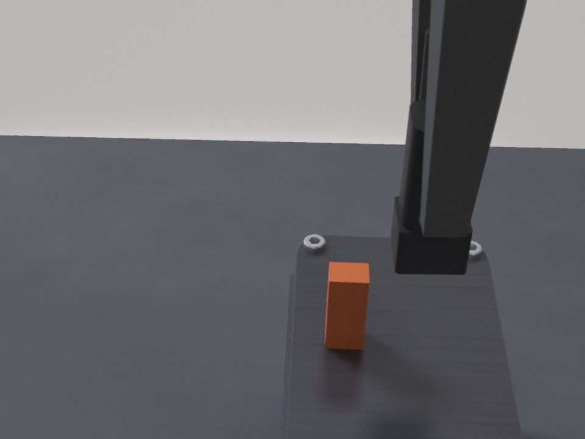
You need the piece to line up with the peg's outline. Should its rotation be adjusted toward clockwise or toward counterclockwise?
It should be adjusted toward clockwise.
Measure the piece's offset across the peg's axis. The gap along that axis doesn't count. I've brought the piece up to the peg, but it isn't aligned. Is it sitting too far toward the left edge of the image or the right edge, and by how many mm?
The right edge, 19.0 mm
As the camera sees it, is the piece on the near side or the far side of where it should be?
the near side
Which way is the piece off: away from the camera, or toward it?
toward
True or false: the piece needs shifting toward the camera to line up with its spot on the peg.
False
